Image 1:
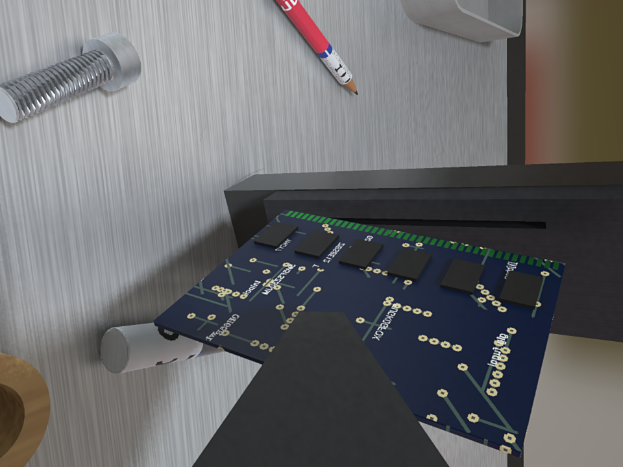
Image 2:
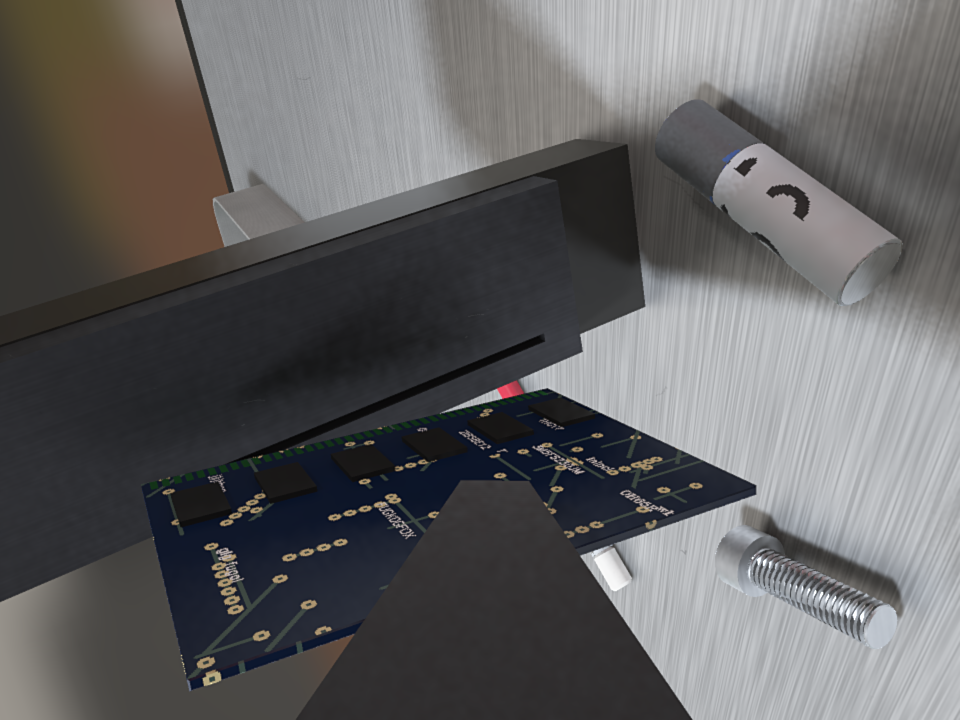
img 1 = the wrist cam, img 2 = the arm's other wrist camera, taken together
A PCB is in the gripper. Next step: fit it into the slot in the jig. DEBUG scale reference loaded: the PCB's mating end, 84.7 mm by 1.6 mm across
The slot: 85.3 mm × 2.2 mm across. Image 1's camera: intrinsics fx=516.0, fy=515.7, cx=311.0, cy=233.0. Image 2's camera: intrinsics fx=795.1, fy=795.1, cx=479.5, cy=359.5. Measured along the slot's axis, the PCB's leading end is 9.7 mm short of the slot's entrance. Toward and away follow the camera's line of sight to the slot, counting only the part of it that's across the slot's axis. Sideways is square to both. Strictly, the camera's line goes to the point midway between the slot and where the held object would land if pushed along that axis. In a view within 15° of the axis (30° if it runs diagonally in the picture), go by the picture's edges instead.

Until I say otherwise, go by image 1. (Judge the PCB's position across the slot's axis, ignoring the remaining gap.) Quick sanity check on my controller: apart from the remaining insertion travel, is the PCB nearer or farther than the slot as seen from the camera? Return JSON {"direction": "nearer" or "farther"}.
{"direction": "nearer"}
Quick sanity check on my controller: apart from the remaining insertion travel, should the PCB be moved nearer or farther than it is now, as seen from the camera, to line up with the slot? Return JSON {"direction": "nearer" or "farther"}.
{"direction": "farther"}
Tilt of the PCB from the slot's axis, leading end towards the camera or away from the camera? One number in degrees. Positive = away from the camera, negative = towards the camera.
-3
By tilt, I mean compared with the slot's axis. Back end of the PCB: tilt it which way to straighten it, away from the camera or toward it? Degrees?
Toward the camera, 3°
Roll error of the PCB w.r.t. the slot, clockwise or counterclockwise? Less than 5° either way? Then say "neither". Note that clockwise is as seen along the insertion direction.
clockwise
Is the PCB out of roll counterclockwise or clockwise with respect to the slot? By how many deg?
clockwise, 10°
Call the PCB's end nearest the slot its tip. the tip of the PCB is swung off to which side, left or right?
left
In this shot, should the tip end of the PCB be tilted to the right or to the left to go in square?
It should be tilted to the right.
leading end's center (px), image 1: (408, 235)
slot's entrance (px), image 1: (399, 222)
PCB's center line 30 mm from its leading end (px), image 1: (367, 291)
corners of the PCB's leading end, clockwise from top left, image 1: (290, 210), (557, 261), (556, 266), (291, 214)
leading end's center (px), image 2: (366, 434)
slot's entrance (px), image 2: (378, 405)
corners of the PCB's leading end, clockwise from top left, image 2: (152, 481), (539, 389), (539, 396), (154, 489)
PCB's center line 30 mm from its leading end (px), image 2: (425, 486)
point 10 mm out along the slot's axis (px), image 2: (396, 422)
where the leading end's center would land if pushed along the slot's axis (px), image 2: (350, 417)
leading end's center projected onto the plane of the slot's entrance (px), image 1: (419, 222)
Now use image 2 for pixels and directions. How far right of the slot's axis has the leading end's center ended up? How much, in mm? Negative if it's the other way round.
-6.4
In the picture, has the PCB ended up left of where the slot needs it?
Yes
